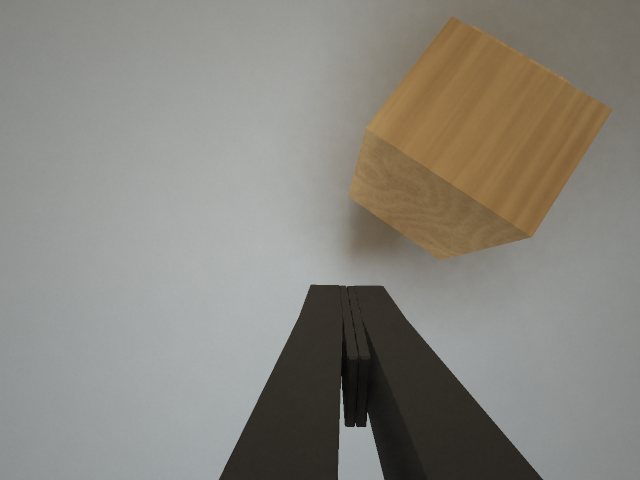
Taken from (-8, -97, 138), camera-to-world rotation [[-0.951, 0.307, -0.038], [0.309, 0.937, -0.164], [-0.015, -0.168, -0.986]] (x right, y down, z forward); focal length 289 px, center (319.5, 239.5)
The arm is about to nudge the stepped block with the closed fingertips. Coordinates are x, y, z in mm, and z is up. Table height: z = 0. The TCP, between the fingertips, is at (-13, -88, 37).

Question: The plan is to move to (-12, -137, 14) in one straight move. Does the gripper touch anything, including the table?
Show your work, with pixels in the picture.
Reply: Path of the gripper's tip: (345, 310) to (303, 200)
Height above the table: 37 mm to 14 mm
Nothing is in the way.
Answer: No
